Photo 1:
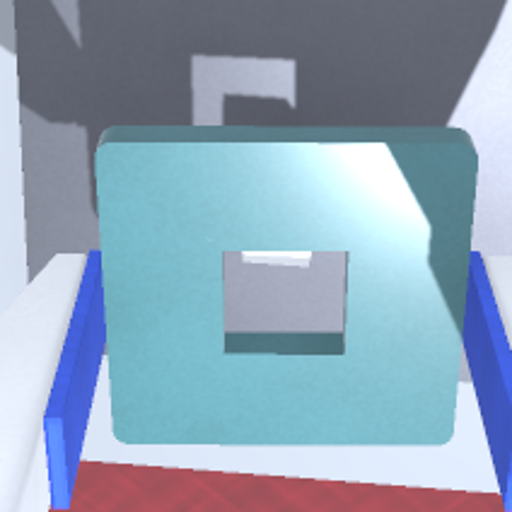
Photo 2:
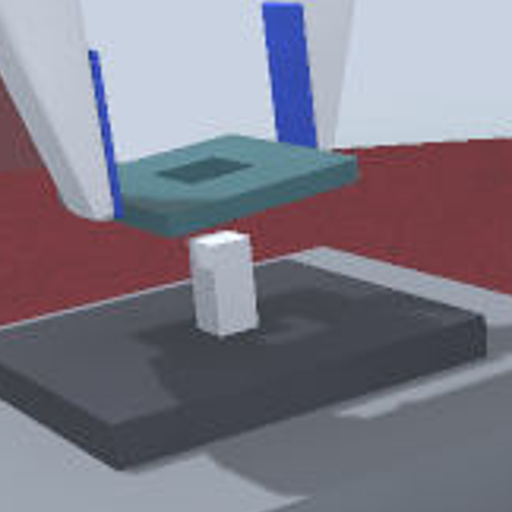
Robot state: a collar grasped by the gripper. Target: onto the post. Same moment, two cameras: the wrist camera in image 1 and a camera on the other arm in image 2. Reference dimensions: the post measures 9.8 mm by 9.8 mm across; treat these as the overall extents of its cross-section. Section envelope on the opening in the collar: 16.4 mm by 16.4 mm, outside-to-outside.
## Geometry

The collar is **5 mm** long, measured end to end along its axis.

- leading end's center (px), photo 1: (284, 282)
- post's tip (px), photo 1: (277, 236)
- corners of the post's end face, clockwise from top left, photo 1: (245, 205), (313, 210), (309, 266), (242, 261)
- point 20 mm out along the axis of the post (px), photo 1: (270, 322)
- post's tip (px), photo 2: (218, 237)
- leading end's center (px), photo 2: (206, 192)
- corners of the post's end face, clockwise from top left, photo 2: (188, 239), (226, 230), (249, 236), (210, 245)
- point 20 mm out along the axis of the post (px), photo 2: (209, 146)
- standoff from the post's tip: 10.2 mm
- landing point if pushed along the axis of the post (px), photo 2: (211, 238)
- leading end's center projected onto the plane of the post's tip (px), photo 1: (287, 241)
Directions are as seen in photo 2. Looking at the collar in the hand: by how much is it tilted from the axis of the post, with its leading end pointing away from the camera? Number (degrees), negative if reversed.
3
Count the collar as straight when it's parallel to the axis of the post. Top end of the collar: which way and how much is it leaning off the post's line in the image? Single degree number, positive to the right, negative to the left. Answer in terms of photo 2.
-2°
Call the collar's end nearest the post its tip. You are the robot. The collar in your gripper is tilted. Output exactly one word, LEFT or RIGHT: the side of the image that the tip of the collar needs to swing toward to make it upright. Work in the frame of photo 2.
LEFT
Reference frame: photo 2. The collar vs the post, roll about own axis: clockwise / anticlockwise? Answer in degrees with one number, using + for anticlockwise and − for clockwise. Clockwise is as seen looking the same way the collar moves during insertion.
3
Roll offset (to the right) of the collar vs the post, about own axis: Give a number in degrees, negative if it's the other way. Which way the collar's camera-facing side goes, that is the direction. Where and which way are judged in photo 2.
3
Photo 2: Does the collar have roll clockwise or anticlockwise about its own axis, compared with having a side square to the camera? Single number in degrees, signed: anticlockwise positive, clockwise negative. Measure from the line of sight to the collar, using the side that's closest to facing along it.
32
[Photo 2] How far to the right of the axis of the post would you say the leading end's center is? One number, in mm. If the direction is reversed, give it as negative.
-1.7
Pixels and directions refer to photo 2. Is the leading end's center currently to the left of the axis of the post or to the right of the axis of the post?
left
